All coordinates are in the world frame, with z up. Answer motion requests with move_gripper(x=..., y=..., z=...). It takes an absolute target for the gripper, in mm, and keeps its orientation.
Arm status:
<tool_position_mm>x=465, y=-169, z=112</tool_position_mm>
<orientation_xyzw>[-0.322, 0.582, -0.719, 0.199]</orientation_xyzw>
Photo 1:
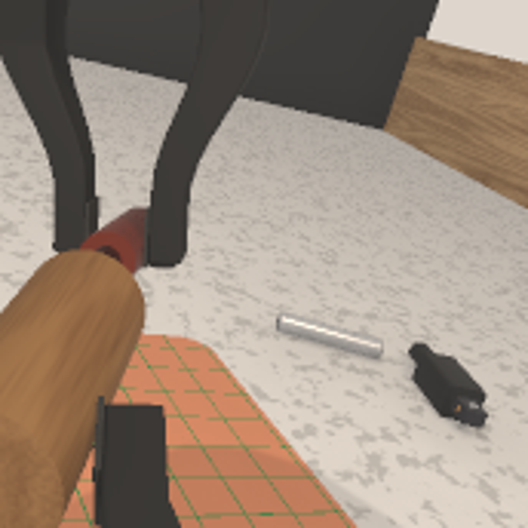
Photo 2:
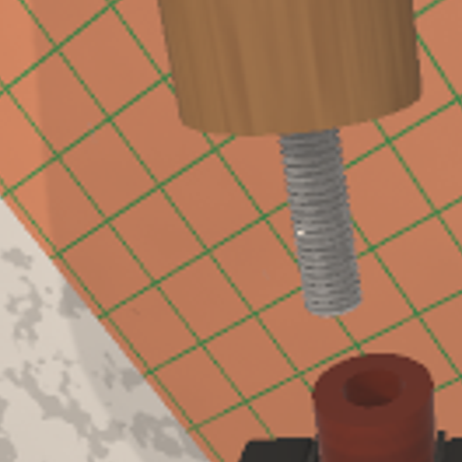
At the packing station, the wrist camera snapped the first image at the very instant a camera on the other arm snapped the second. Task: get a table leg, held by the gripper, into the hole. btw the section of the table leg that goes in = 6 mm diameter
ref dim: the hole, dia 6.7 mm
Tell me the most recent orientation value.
[-0.322, 0.582, -0.719, 0.199]
